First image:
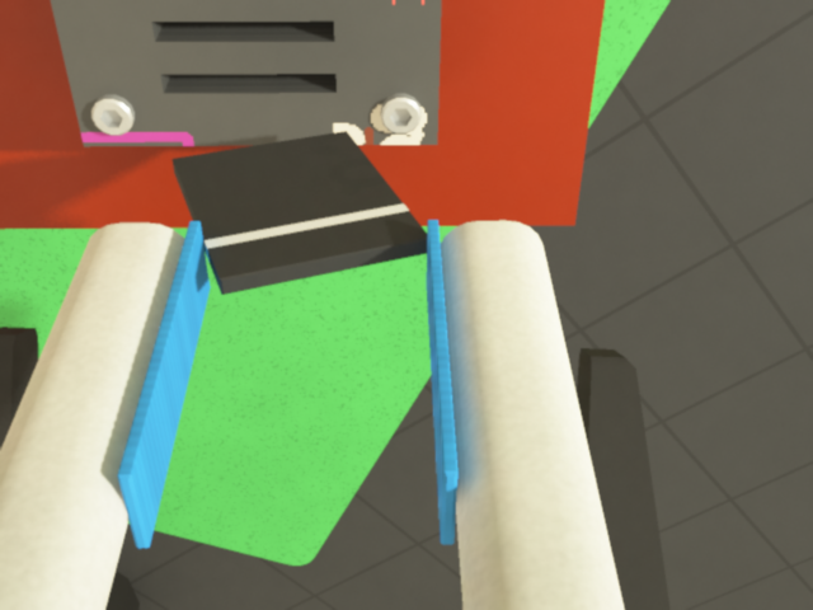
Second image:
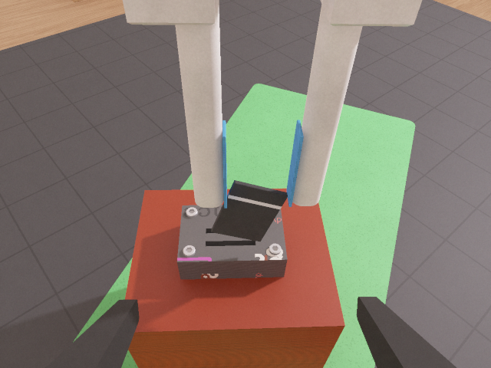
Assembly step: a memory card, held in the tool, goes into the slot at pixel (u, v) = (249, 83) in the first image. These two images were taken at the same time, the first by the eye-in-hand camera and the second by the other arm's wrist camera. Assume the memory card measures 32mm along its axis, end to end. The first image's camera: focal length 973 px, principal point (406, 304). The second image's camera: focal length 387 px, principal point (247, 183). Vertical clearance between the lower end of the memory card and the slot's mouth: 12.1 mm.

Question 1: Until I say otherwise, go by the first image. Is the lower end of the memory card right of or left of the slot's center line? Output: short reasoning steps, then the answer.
Leading end at (261, 151), slot at (249, 83)
Gap along the axis ≈ 12.1 mm
Pushed straight in, it lands at (270, 108)
Its miss has a component of 25.6 px right
Scale that way ≈ 7.07 px/mm
Offset = 25.6 / 7.07 = 3.6 mm
So: Right
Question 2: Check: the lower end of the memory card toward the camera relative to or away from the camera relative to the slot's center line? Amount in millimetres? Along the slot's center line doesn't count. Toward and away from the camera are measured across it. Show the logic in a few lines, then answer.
The first image: leading end at (261, 151), slot at (249, 83)
The second image: leading end at (236, 235), slot at (230, 243)
Let g be the gap along the axis, d the offset away from the first image's camera, and s the offset to the right in the first image
s ≈ 3.6 mm
In the first image it looks 8.2 mm out along the axis: 0.45 g + 0.89 d - 0.02 s = 8.2
In the second image it looks 3.4 mm out along the axis: 0.56 g - 0.8 d - 0.23 s = 3.4
Solving: g = 12.1 mm, d = 3.2 mm
So: 3.2 mm away
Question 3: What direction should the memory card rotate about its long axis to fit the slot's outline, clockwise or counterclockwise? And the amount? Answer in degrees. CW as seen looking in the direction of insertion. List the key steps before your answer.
Across its leading end, its midline runs from (172, 165) to (346, 137)
Matched to the slot, that would run from (172, 165) to (346, 137)
So it's rolled about 0°
So: 0°
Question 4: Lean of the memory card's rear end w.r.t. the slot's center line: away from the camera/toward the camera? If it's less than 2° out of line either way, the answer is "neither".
Toward
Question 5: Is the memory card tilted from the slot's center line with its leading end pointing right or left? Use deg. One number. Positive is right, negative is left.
-17
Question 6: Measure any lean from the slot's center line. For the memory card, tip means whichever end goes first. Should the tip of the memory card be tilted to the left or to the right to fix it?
The tip should be tilted to the right.
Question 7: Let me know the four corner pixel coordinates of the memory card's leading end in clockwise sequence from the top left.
(171, 158), (346, 130), (346, 144), (174, 172)
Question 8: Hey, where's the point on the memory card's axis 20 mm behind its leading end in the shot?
(300, 217)
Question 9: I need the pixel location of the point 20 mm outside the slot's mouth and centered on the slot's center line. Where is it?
(232, 154)
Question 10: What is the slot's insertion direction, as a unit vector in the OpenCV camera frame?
[-0.02, -0.63, 0.78]
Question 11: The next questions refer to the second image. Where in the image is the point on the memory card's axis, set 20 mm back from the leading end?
(251, 207)
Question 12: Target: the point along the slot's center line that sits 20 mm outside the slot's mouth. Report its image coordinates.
(230, 218)
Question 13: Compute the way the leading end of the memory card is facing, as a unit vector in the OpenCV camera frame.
[-0.35, 0.70, 0.62]
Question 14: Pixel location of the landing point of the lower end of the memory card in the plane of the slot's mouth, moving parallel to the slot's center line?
(236, 250)
